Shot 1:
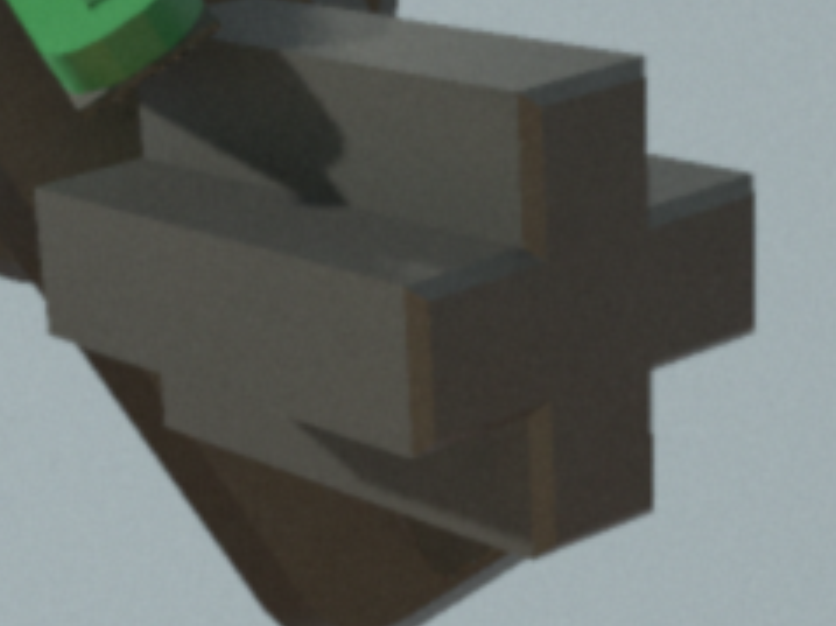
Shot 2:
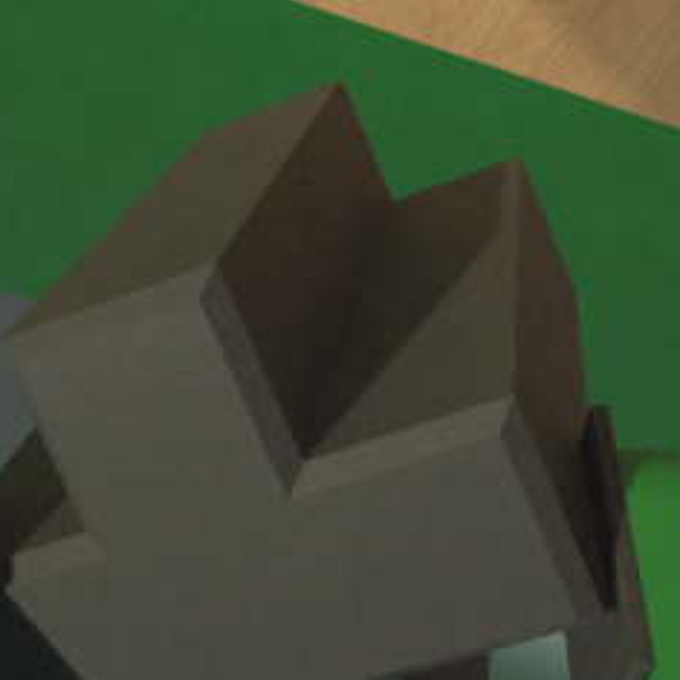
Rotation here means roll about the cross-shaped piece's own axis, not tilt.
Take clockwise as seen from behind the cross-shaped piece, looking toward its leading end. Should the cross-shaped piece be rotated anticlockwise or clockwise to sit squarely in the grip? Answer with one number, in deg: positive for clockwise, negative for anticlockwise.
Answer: 27
